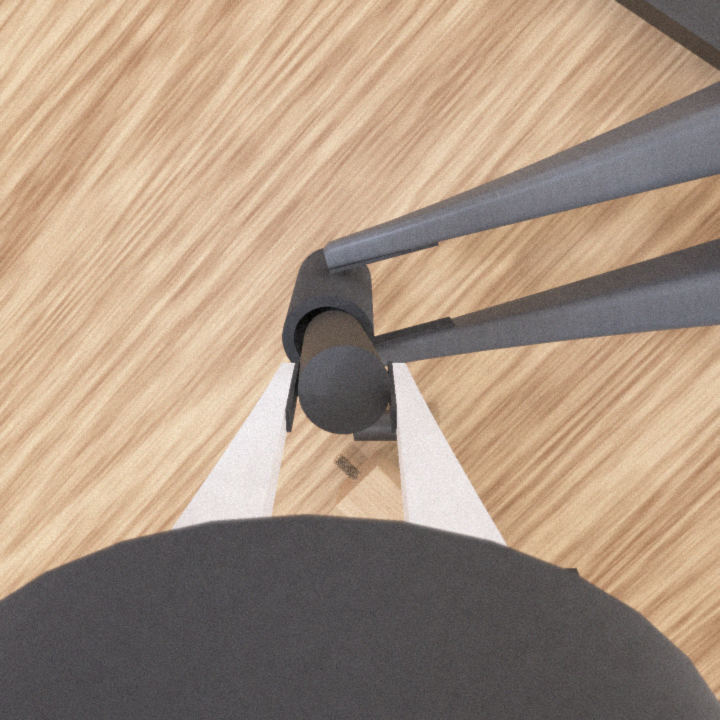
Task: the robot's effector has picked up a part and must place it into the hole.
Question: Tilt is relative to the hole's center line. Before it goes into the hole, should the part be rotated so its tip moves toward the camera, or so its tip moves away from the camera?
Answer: It should be rotated so its tip moves toward the camera.
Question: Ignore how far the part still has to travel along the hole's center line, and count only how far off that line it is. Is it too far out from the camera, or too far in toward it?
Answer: Too far in toward the camera, 1.3 mm.
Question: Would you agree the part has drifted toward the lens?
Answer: Yes
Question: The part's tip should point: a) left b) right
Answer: b
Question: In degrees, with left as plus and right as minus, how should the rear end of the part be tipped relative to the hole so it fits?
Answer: +4°
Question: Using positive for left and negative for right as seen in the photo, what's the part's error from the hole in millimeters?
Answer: -1.3 mm
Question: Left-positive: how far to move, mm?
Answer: 1.3 mm
